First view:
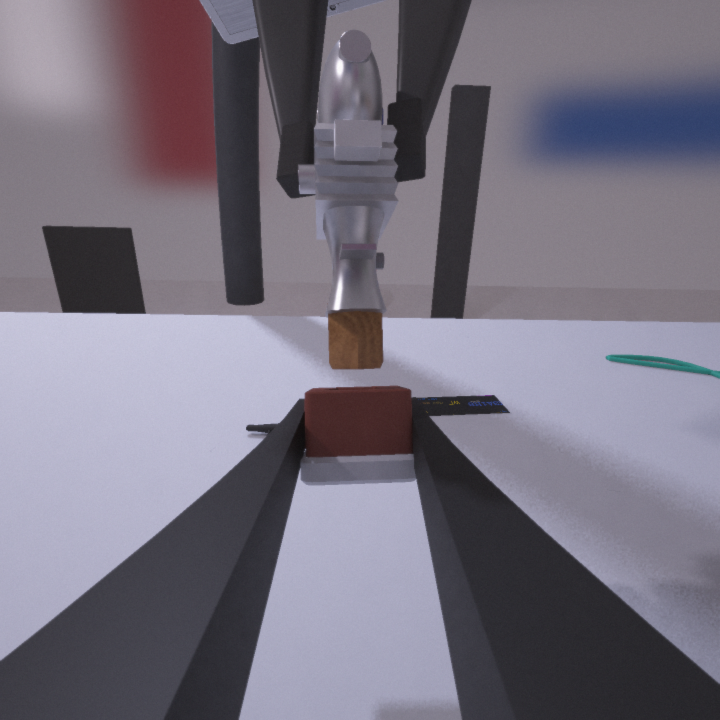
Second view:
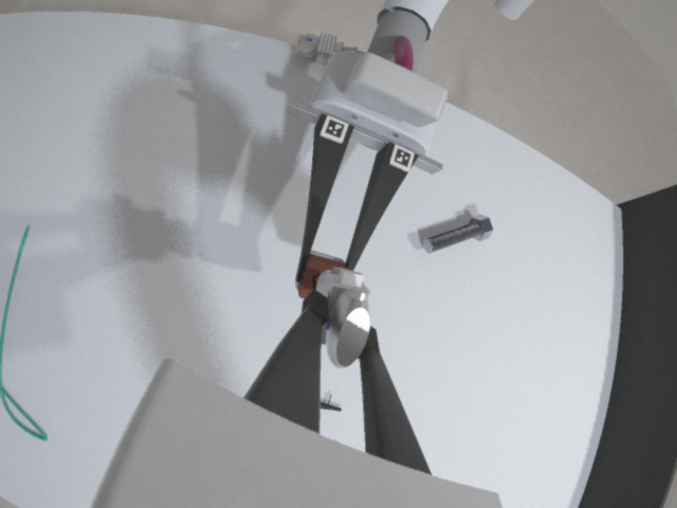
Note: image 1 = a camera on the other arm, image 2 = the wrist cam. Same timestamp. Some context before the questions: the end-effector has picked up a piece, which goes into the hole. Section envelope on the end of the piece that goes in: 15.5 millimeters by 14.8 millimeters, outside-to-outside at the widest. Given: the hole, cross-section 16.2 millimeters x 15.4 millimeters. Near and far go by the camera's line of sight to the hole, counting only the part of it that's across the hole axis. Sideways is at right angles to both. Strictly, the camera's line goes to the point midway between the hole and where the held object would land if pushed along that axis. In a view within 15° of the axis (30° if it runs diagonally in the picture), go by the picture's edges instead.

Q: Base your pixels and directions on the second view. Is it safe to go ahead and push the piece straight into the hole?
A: No. Twist the piece 3 degrees clockwise, as seen from its back end. Shift the piece 1.5 mm left and 1.6 mm to the far side. Then push it straight in.
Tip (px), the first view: (355, 368)
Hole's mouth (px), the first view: (356, 388)
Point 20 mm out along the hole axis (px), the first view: (354, 320)
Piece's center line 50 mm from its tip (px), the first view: (351, 196)
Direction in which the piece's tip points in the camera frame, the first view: [0.02, 1.00, 0.00]
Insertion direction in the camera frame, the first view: [0.03, 1.00, -0.02]
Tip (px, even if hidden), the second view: (325, 283)
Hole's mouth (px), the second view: (323, 283)
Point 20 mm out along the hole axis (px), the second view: (327, 293)
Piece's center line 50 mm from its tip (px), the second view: (338, 310)
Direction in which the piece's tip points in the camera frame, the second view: [-0.17, -0.23, 0.96]
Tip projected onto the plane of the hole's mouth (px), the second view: (324, 280)
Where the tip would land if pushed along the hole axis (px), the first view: (356, 388)
